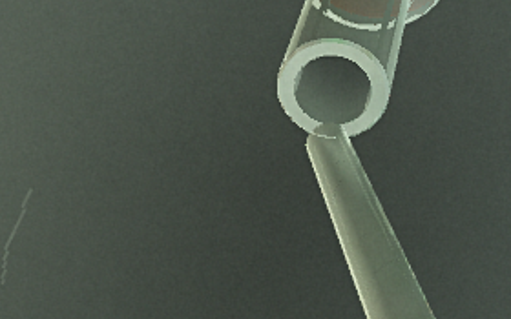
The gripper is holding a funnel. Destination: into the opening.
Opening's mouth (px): [332, 90]
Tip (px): [326, 141]
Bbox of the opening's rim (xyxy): [293, 55, 371, 124]
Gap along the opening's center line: 3.7 mm
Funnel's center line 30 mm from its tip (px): [389, 291]
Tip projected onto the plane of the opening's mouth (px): [331, 125]
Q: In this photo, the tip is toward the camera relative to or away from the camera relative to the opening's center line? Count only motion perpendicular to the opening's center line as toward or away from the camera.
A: Away
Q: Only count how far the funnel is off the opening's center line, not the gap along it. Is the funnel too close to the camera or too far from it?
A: Too far
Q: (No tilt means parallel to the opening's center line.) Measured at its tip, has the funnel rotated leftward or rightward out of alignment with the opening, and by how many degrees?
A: Leftward, 19°
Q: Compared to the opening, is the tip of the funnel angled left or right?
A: Left.
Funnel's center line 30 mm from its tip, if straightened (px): [282, 300]
